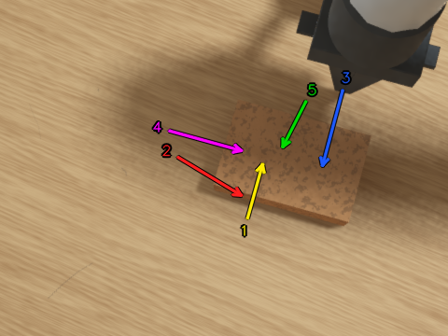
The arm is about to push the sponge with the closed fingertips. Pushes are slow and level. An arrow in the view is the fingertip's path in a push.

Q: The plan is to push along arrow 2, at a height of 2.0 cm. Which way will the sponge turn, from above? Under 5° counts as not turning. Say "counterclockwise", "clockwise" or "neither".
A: counterclockwise

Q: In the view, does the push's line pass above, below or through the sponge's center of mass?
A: Below it

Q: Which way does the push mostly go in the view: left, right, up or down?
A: right

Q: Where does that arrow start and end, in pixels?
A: From (178, 157) to (241, 195)
